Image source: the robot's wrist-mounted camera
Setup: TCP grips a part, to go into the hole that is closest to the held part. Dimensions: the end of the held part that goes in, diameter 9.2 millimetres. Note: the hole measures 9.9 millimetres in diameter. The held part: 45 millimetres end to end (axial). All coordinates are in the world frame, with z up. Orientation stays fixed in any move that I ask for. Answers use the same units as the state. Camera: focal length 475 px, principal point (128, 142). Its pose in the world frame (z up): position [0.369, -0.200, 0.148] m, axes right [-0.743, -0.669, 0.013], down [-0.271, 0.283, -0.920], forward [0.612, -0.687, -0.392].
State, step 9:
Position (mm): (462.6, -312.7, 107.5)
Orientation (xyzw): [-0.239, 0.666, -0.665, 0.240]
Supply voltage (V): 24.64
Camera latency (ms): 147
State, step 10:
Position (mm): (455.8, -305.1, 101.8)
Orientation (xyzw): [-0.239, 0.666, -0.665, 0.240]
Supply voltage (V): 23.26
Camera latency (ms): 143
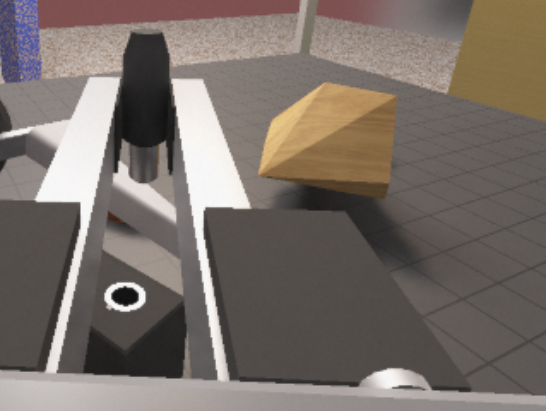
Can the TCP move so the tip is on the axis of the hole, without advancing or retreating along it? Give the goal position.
(457.8, -299.7, 101.8)

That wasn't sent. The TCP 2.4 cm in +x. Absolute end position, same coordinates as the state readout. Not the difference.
(479.8, -305.1, 101.8)
